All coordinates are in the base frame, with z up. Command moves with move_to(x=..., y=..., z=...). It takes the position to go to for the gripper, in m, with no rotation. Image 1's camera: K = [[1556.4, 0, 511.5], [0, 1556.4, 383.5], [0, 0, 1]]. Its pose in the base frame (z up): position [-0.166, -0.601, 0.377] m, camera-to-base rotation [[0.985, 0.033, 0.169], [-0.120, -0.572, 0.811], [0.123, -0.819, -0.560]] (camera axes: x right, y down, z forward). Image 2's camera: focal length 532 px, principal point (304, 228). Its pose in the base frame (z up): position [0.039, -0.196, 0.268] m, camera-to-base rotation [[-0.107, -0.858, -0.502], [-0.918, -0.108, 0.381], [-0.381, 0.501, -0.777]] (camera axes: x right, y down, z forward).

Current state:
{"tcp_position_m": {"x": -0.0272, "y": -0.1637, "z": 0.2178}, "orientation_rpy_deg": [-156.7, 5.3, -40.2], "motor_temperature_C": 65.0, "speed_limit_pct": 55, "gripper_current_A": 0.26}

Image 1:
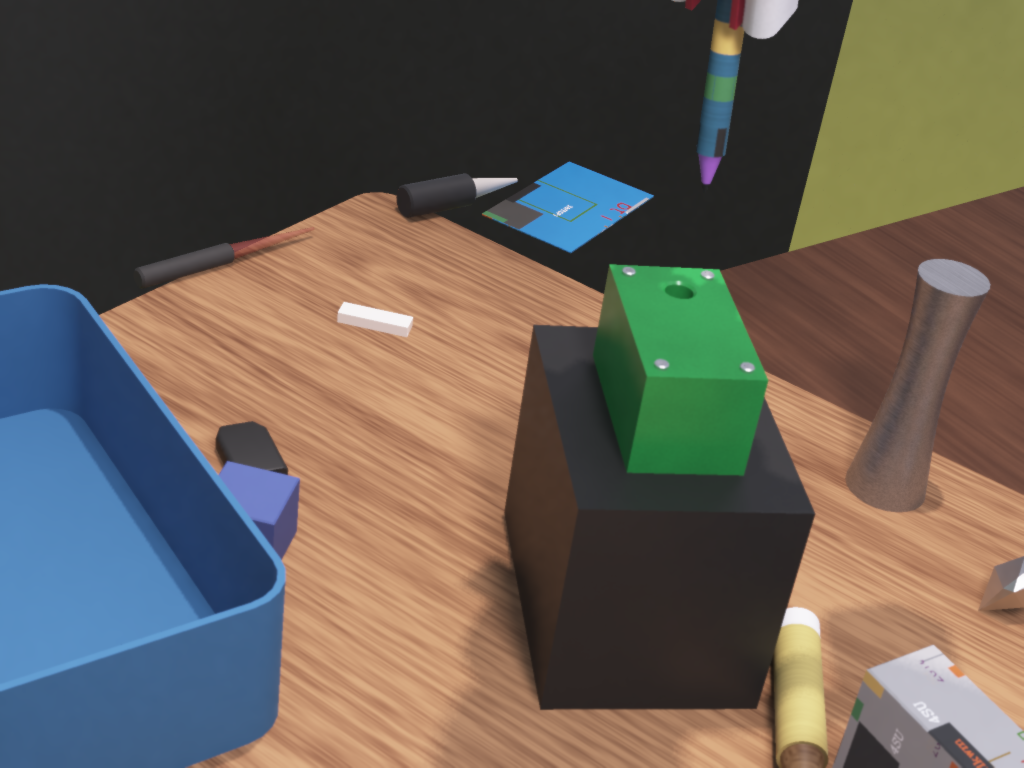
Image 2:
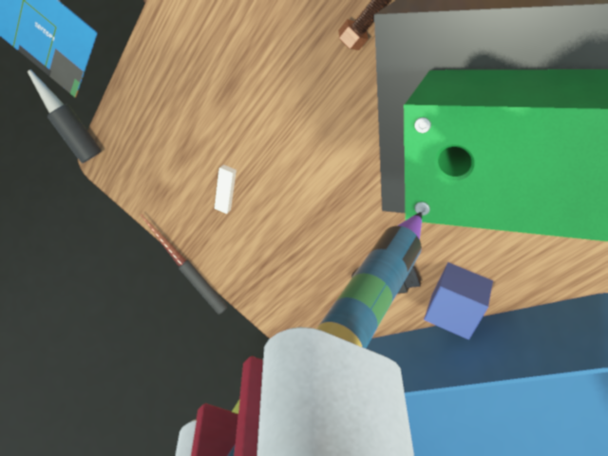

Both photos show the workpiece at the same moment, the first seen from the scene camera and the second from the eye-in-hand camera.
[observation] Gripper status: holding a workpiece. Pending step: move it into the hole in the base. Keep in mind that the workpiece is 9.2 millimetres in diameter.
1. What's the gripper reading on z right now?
0.2178
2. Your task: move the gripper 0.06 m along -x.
move_to(x=-0.0872, y=-0.1637, z=0.2178)
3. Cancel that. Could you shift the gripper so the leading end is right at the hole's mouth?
move_to(x=-0.0293, y=-0.1661, z=0.1830)
